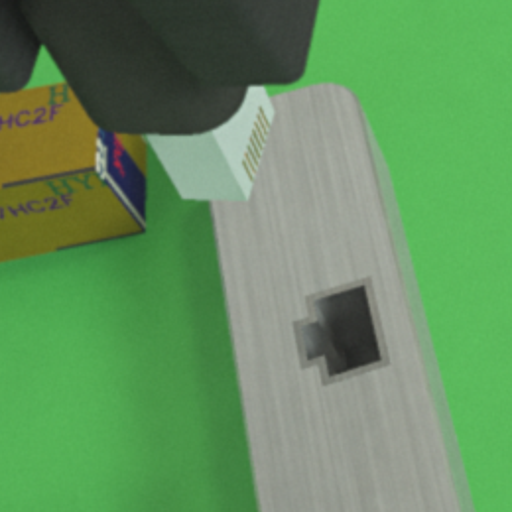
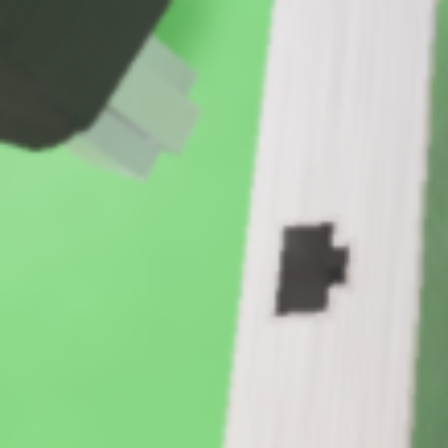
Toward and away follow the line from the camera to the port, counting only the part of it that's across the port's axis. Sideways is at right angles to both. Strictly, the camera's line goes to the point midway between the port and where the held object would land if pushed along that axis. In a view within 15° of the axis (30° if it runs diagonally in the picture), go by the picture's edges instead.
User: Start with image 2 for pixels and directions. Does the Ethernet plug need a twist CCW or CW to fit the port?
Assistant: It needs a 21° twist CCW.
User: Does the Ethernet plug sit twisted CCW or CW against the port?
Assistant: It sits twisted 21° CW.
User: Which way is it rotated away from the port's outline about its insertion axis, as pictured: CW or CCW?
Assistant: CW
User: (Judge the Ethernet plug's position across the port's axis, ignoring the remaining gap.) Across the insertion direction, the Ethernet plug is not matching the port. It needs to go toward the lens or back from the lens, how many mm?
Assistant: Back from the lens, 0.9 mm.
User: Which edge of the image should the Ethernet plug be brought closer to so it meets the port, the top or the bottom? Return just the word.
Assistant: bottom
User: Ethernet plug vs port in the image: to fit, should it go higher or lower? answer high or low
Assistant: low
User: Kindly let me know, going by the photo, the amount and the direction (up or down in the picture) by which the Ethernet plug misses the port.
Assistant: Up, 0.8 mm
